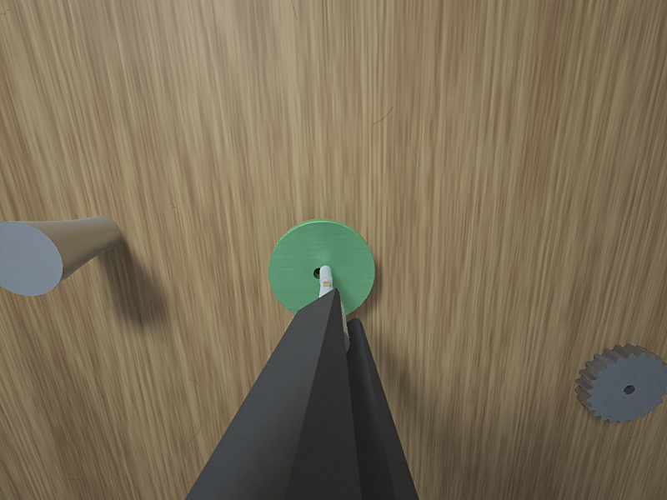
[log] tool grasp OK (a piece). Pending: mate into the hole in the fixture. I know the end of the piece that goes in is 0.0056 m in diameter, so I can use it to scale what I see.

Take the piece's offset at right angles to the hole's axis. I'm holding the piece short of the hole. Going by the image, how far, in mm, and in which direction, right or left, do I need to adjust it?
3.1 mm, left
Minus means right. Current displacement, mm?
-3.1 mm
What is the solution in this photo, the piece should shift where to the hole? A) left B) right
A
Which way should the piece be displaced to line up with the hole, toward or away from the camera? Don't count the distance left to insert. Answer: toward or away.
away
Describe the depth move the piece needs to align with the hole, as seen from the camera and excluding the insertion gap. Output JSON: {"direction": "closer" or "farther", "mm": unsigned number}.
{"direction": "farther", "mm": 2.2}
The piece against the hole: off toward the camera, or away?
toward the camera
